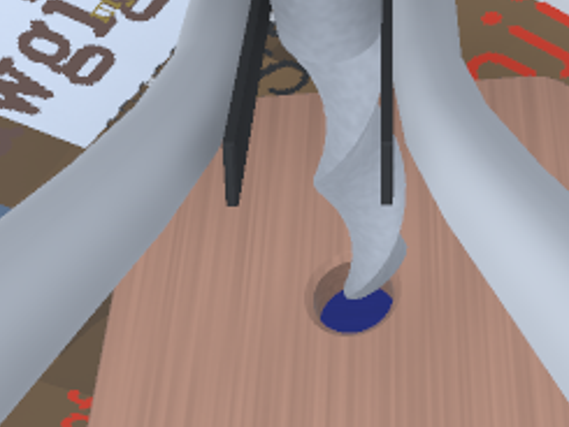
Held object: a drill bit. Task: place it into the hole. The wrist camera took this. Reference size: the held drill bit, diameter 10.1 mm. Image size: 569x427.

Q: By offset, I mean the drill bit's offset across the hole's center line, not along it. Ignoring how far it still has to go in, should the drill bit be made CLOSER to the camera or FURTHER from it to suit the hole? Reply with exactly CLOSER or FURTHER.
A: FURTHER
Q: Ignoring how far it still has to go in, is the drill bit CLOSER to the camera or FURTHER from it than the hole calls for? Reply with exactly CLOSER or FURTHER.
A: CLOSER
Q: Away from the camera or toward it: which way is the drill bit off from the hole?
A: toward
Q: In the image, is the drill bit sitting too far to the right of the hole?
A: Yes
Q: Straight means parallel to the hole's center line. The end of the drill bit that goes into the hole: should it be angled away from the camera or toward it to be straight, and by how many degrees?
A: Toward the camera, 3°
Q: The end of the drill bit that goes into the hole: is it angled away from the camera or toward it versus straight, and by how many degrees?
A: Away from the camera, 3°
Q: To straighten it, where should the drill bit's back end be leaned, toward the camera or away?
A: It should be leaned away from the camera.
